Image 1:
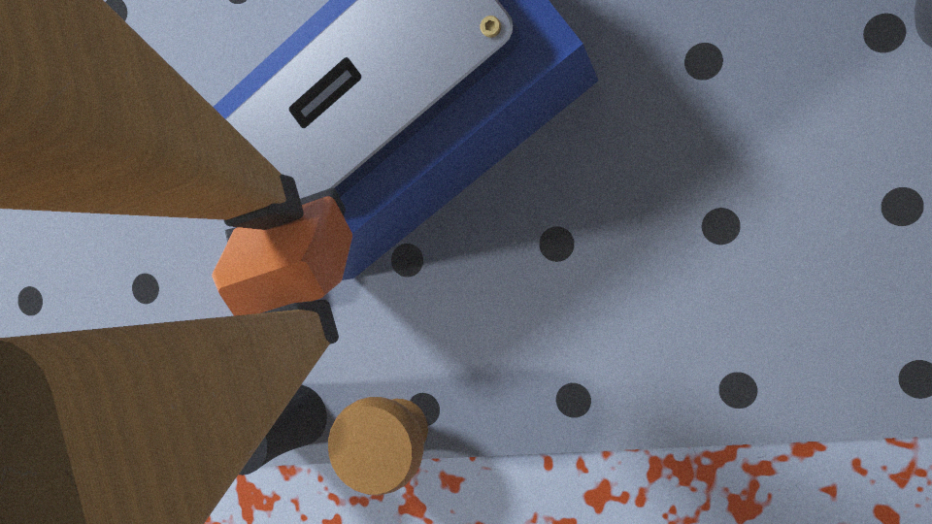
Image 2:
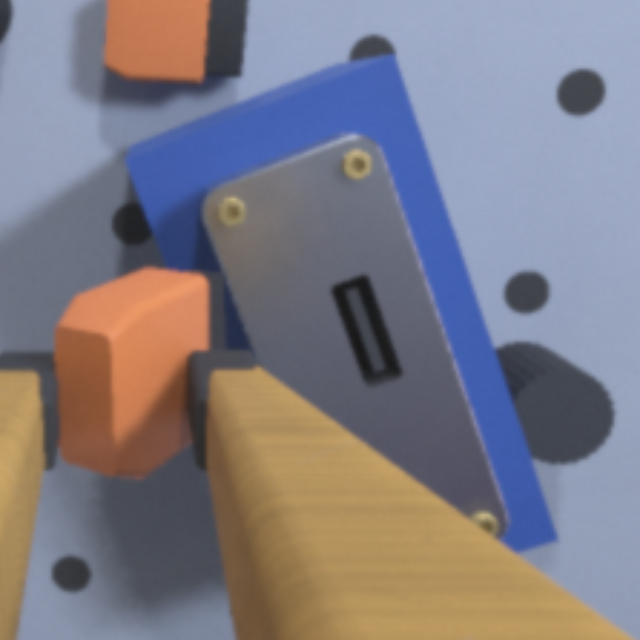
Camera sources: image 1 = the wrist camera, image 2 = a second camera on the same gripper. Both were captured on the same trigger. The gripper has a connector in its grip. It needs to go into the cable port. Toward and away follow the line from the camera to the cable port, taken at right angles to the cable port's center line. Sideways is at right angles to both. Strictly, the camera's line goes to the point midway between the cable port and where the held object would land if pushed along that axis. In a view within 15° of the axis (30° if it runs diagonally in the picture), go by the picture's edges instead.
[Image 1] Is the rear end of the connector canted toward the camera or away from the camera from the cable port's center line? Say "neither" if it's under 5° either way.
Toward
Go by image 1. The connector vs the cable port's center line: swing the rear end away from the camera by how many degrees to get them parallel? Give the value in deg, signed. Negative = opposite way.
20
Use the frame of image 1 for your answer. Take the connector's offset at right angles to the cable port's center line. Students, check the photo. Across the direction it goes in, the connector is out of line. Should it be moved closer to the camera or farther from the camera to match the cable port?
Farther
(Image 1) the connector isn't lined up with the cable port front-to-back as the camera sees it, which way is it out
forward, toward the camera
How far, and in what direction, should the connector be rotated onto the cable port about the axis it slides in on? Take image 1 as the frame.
20 degrees counterclockwise
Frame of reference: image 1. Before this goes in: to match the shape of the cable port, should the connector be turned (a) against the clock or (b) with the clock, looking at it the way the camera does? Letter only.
a
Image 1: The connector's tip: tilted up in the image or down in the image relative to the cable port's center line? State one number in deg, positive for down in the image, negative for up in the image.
-26
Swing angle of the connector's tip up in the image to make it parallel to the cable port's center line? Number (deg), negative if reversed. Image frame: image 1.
-26
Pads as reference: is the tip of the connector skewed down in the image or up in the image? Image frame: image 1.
Up
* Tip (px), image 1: [300, 212]
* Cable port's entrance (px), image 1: [324, 93]
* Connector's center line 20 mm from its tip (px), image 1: [285, 255]
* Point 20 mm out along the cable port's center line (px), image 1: [292, 79]
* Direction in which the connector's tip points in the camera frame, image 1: [0.01, -0.54, 0.84]
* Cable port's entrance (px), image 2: [366, 331]
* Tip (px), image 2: [206, 332]
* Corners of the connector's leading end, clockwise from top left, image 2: [187, 268], [225, 273], [225, 396], [189, 388]
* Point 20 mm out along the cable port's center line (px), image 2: [396, 363]
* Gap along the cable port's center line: 23.0 mm
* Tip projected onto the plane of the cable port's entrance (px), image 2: [198, 300]
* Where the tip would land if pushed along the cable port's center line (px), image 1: [337, 214]
